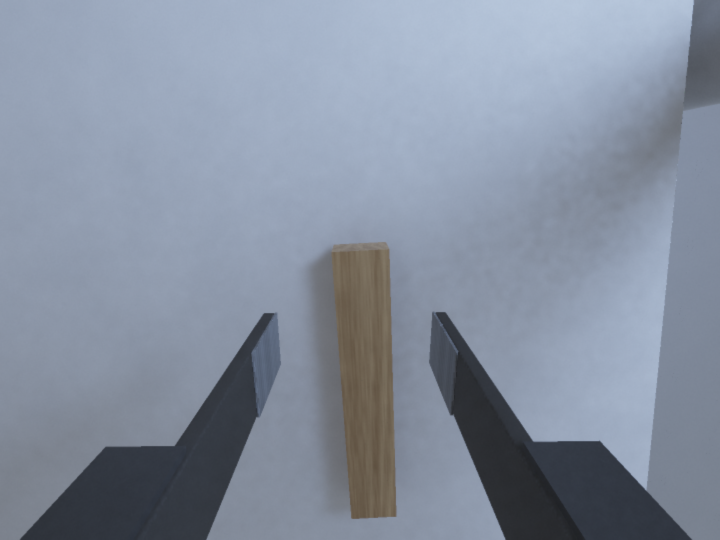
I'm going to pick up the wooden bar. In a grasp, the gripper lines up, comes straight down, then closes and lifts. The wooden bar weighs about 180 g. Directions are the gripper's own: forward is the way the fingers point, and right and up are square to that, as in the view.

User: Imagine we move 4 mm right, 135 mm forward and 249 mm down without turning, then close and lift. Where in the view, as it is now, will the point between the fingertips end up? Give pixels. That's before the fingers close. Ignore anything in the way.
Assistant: [360, 504]

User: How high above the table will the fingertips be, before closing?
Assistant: 9 mm

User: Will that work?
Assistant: No
